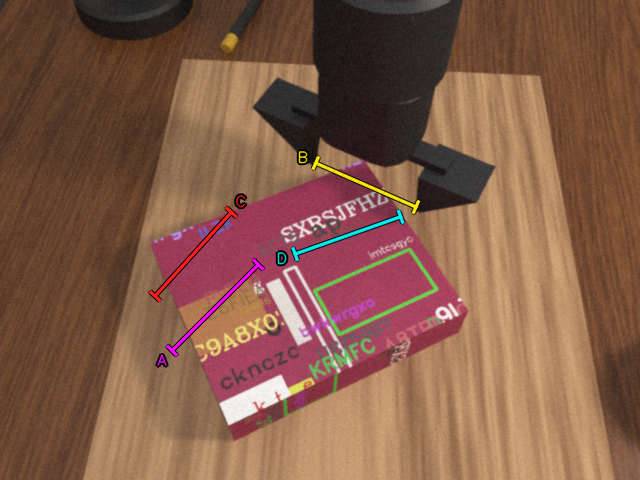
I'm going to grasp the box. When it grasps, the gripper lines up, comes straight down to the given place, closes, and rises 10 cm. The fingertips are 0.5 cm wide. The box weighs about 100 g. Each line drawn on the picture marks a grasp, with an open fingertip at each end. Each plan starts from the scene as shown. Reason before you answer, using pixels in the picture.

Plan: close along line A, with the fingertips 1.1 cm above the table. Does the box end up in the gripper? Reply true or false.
Open fingertips: (172, 350) and (258, 264)
Way in: a finger hits the box at (254, 247).
Answer: false

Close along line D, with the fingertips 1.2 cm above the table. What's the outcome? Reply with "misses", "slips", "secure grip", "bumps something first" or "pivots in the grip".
Open fingertips: (295, 253) and (400, 216)
Way in: a finger hits the box at (295, 244).
Answer: bumps something first
